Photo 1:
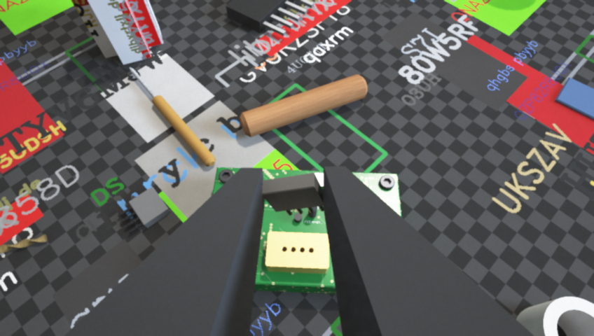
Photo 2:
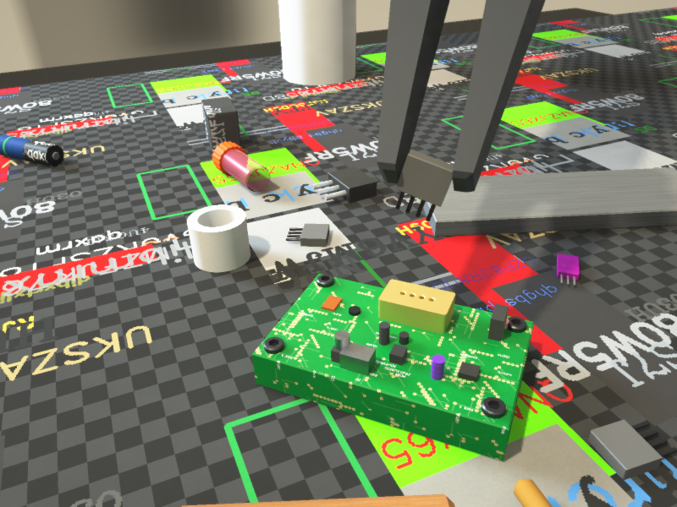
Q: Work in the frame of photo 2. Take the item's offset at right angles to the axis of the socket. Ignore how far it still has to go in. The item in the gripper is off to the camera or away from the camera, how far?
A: To the camera, 2 mm.
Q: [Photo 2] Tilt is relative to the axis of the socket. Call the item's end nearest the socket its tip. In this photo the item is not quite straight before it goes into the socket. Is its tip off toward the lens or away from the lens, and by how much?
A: Away from the lens, 4.1°
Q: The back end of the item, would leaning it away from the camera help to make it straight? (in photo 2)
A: Yes
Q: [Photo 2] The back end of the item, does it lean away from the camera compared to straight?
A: No
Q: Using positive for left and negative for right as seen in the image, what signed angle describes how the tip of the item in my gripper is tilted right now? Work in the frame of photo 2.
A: 15.3°
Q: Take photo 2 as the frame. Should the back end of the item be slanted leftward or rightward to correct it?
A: It should be slanted leftward.
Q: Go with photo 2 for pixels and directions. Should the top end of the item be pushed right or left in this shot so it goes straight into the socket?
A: Left.
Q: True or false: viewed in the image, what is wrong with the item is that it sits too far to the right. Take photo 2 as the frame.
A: False
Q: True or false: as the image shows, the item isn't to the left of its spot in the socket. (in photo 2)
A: False
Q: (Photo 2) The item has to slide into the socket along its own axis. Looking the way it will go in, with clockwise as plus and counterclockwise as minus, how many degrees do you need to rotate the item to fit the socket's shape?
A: +3.5°
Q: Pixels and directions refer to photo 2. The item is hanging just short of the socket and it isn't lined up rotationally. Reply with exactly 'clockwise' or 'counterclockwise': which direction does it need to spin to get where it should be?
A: clockwise
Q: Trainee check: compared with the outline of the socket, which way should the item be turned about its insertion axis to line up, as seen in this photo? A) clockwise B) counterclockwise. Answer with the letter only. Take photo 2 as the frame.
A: A
